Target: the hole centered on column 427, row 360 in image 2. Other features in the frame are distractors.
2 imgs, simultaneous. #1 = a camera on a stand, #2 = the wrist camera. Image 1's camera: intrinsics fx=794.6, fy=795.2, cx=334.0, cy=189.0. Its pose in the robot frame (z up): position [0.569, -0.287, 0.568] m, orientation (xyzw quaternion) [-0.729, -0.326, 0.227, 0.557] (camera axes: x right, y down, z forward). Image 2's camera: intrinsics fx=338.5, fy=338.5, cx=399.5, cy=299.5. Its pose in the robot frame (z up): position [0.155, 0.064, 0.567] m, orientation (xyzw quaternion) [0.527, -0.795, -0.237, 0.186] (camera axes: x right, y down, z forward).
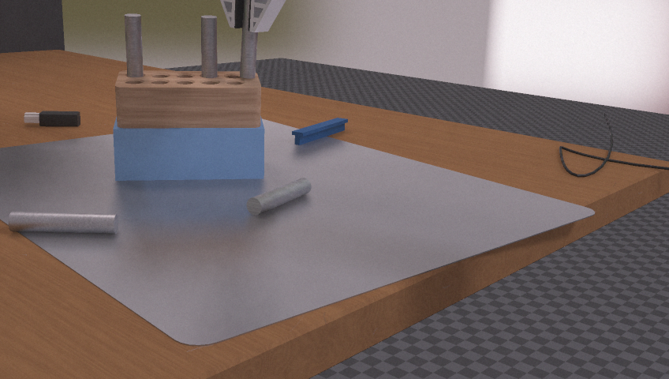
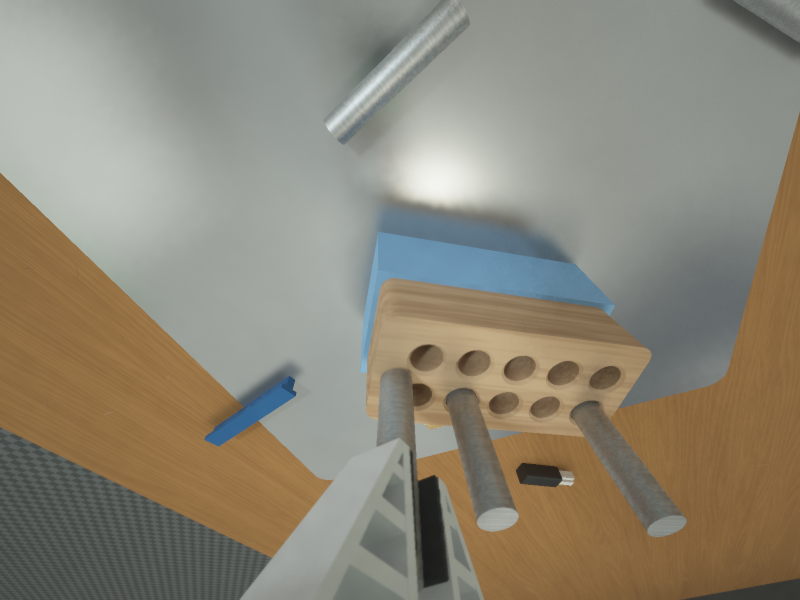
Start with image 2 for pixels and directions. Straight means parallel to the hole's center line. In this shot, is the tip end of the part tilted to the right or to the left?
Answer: It's tilted to the right.
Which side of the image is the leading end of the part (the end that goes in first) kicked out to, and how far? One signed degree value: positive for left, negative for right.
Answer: -3.6°
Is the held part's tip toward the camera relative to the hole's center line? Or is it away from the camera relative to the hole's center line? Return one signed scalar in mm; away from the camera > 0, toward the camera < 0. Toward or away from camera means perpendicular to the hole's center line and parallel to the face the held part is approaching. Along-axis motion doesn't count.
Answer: 6.0
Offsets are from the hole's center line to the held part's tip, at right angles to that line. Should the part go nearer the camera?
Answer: Yes
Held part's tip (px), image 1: [247, 76]
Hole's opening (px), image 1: [234, 82]
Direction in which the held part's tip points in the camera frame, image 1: [-0.09, 0.94, 0.33]
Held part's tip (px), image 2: [396, 380]
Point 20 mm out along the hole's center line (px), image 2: [435, 399]
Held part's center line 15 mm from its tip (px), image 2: [396, 411]
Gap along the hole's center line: 1.8 mm
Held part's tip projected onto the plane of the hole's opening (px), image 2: [395, 377]
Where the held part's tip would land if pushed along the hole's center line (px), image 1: [247, 79]
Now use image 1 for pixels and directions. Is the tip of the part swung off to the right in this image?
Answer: No.
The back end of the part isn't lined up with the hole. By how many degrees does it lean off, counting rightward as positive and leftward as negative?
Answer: +2.7°
